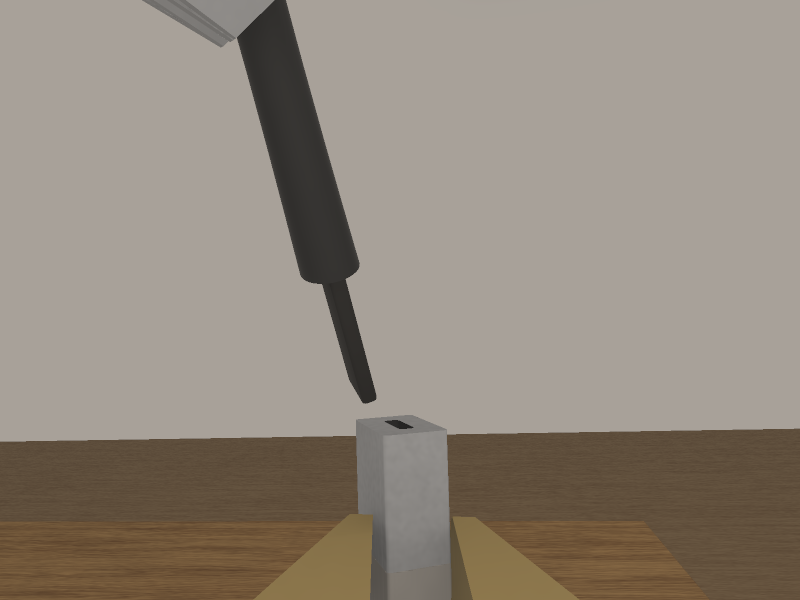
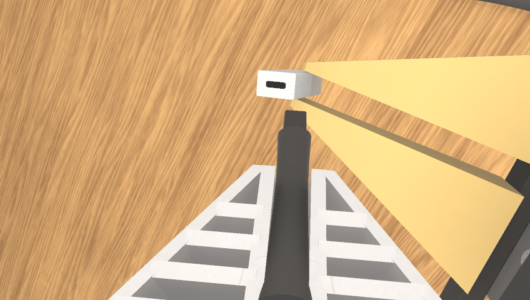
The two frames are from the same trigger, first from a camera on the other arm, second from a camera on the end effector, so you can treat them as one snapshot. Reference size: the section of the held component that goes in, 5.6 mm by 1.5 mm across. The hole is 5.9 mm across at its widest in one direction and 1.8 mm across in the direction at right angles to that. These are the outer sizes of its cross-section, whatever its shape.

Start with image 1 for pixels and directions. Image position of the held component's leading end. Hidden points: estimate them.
(362, 389)
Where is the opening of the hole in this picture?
(398, 424)
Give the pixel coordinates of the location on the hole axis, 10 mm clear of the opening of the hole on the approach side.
(396, 333)
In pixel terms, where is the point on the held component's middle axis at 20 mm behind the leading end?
(307, 185)
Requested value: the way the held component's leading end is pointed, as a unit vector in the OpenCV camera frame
[0.21, 0.90, 0.39]
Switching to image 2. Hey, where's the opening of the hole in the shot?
(275, 84)
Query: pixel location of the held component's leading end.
(295, 113)
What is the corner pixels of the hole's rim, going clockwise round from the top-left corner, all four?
(266, 80), (286, 82), (285, 89), (265, 87)
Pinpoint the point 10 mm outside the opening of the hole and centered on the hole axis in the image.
(260, 86)
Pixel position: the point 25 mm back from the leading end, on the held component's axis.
(292, 164)
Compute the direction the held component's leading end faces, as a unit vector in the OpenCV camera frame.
[0.09, -0.49, 0.87]
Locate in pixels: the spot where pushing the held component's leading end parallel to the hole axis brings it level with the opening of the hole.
(302, 111)
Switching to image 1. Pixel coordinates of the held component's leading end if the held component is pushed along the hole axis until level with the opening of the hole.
(364, 443)
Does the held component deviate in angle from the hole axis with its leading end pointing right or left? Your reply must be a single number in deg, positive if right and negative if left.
11
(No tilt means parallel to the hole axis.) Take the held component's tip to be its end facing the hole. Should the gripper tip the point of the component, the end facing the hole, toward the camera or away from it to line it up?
Toward the camera
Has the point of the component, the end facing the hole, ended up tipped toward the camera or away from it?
Away from it
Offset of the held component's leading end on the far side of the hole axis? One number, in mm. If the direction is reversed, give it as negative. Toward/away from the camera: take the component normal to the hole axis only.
-10
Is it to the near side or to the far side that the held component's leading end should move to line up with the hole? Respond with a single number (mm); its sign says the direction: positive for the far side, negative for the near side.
10
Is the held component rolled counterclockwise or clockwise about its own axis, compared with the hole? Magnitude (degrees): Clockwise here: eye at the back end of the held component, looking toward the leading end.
3° clockwise
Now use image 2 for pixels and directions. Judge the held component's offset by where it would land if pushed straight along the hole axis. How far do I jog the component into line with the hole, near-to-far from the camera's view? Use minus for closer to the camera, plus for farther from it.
+6 mm
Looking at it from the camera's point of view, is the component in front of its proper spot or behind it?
front
